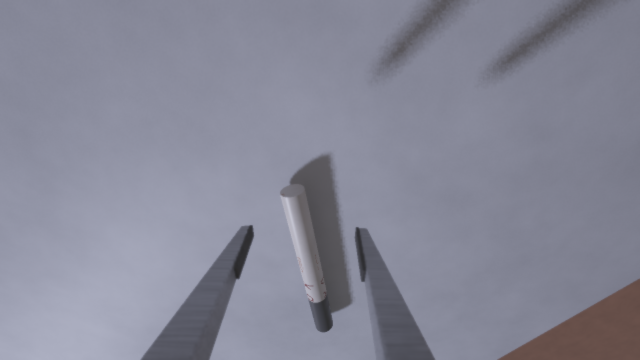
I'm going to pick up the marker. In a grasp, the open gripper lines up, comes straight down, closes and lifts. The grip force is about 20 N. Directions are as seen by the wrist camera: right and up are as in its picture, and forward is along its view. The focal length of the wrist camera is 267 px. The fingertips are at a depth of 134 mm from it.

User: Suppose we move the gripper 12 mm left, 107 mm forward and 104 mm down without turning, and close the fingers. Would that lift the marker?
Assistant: No
